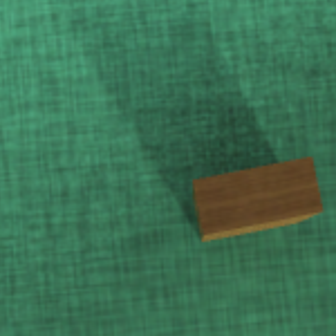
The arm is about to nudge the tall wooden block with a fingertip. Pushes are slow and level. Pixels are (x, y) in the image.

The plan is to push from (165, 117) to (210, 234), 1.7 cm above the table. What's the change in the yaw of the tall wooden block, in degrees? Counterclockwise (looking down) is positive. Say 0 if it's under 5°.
40
